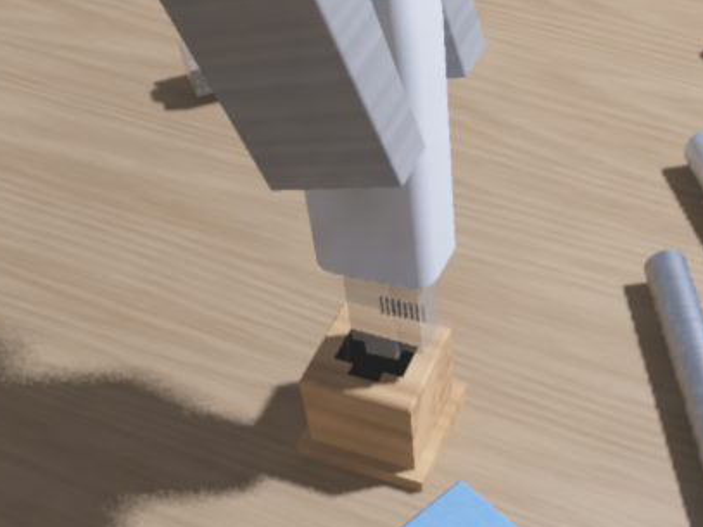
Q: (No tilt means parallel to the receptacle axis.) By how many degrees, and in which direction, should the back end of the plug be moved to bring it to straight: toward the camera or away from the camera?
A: 7°, toward the camera

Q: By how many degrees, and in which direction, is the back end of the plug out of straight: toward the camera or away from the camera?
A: 7°, away from the camera

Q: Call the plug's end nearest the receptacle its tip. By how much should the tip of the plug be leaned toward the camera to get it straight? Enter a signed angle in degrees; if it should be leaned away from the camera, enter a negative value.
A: -7°

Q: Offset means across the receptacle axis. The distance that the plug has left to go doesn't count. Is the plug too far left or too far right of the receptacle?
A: right

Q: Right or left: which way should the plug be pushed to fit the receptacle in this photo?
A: It should be pushed to the left.

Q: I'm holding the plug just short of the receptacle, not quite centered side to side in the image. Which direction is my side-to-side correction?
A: Leftward.

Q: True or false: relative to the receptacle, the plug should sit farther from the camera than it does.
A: True

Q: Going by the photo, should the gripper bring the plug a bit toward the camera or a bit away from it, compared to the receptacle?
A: A bit away from the camera, 1 mm.
